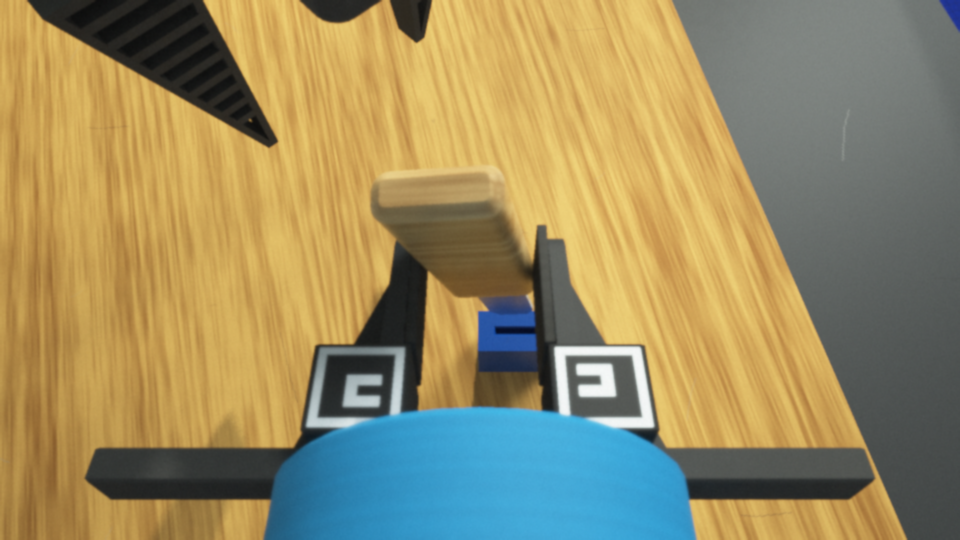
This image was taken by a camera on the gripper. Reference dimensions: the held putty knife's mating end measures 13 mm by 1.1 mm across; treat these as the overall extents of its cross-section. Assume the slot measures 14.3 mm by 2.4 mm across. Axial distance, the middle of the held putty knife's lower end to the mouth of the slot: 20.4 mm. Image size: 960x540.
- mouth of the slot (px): [516, 330]
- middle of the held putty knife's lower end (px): [514, 313]
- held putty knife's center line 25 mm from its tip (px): [504, 298]
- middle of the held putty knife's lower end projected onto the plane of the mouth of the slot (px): [511, 330]
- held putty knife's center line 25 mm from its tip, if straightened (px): [518, 287]
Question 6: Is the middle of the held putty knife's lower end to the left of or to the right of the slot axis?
left
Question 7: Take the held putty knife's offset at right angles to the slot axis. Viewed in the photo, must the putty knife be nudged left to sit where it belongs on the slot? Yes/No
No
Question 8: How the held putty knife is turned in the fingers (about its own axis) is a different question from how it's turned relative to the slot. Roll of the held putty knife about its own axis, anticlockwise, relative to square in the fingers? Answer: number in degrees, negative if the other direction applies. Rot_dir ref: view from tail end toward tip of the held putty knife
1
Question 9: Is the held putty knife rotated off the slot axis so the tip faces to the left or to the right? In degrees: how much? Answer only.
right, 8°
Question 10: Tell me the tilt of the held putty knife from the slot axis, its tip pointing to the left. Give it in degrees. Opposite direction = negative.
-8
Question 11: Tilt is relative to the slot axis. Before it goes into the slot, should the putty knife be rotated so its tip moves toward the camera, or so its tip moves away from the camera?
It should be rotated so its tip moves toward the camera.
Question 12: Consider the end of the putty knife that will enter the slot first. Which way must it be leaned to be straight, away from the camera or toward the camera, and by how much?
Toward the camera, 8°
